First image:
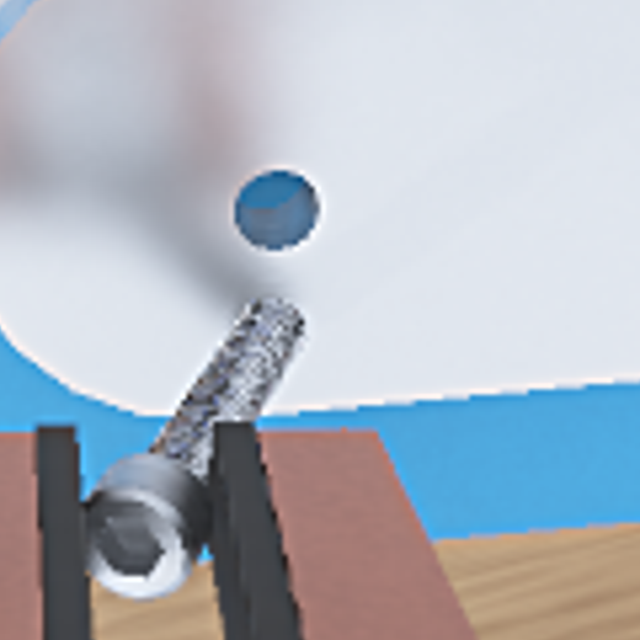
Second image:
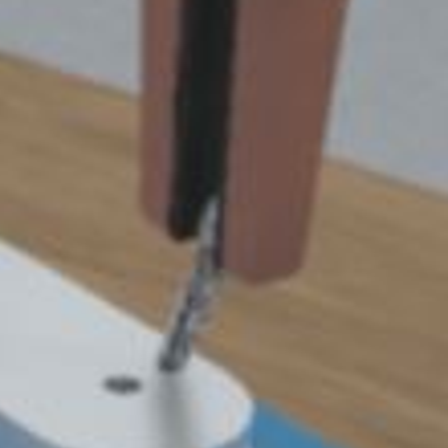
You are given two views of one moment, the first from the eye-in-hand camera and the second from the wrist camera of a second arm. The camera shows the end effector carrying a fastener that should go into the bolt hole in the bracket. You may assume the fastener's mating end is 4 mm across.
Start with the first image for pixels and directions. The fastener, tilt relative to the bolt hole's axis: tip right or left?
Right

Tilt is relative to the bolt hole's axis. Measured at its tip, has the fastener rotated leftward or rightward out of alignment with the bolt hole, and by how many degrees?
Rightward, 21°

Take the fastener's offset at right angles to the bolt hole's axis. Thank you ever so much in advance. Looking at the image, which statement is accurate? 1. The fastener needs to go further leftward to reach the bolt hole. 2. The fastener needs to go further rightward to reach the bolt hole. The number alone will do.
2

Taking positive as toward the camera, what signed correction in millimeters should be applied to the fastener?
+6.6 mm

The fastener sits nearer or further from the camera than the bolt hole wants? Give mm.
Further, 6.6 mm.

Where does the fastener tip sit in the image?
[274, 327]

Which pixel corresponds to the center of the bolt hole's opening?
[276, 210]

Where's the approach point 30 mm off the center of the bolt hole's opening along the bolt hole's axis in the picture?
[353, 465]

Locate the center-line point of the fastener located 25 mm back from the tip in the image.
[137, 536]

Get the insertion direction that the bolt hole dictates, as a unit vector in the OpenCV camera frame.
[0.00, -0.43, 0.90]

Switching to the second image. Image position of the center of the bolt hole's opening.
[122, 384]

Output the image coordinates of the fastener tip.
[168, 366]

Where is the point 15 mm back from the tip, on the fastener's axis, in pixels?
[204, 280]

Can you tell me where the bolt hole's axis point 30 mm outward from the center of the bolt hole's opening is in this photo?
[137, 153]

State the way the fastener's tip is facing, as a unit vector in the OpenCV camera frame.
[-0.23, 0.63, 0.74]

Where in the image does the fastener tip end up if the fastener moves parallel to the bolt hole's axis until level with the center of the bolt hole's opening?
[168, 372]

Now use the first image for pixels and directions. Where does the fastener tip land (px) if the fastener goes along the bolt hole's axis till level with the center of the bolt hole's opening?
[272, 321]
